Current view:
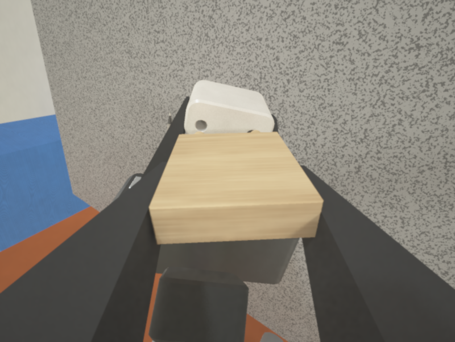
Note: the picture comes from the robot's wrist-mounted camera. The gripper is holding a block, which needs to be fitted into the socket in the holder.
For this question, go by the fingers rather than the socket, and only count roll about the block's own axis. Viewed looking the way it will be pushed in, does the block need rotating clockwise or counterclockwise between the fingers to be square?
clockwise
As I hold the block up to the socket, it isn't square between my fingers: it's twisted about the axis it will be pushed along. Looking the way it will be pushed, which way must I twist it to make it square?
Clockwise
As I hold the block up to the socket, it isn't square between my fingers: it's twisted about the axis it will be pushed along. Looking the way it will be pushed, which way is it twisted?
Counterclockwise
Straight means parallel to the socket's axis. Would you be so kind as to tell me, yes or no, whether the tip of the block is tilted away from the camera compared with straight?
Yes
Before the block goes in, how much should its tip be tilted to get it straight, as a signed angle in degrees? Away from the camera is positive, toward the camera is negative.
-6°
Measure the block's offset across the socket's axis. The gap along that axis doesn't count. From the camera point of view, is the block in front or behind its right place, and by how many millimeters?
In front, 1.9 mm
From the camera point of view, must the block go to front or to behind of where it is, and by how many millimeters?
To behind, 1.9 mm
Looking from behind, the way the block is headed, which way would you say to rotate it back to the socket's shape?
Clockwise.
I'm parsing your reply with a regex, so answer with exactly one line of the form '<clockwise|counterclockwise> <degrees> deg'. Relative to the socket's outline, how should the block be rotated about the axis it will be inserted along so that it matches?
clockwise 13 deg
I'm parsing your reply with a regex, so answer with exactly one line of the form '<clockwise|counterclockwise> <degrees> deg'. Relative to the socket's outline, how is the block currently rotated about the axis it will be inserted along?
counterclockwise 13 deg
